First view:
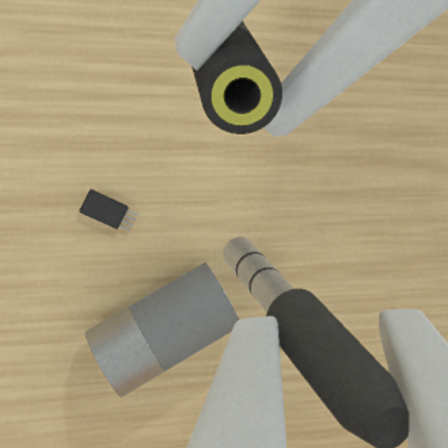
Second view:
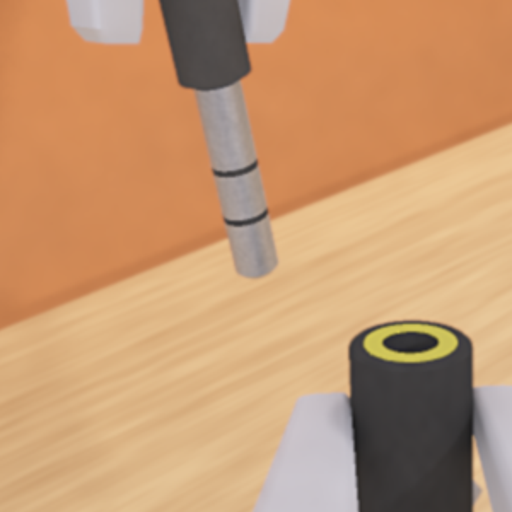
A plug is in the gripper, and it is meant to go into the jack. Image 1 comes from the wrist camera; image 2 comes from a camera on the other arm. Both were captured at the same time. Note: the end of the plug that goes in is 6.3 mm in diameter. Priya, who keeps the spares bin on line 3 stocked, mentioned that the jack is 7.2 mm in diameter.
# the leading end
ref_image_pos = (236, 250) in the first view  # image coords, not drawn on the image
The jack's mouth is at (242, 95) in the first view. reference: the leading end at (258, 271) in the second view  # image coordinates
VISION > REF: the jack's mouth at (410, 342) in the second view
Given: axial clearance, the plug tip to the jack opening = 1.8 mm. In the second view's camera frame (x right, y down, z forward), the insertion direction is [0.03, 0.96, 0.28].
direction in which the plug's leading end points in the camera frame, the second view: [0.15, 0.89, 0.44]
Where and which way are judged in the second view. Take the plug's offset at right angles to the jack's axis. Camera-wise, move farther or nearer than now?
Nearer
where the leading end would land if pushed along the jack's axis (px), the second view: (258, 283)
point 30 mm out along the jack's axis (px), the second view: (406, 104)
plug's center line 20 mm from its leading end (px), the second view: (230, 144)
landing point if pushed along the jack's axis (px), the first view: (235, 246)
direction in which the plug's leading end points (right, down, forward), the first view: [-0.37, -0.28, 0.89]
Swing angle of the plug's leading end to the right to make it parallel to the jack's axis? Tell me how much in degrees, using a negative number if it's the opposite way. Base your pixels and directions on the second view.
-7
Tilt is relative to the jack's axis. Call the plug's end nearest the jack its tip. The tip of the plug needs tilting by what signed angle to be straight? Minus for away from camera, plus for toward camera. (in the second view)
+10°
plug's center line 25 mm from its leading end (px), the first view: (282, 303)
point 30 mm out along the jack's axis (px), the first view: (264, 145)
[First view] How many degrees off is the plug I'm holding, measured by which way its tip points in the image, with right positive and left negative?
-12°
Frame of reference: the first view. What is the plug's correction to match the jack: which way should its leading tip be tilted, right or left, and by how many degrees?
Right, 12 degrees
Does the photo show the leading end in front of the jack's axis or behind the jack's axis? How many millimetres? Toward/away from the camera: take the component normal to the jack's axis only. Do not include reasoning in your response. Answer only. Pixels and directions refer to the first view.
behind, 29 mm
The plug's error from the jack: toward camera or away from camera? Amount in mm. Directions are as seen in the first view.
Away from camera, 29 mm.
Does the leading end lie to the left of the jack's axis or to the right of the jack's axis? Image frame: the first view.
left
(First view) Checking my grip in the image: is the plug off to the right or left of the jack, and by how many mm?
Left, 10 mm
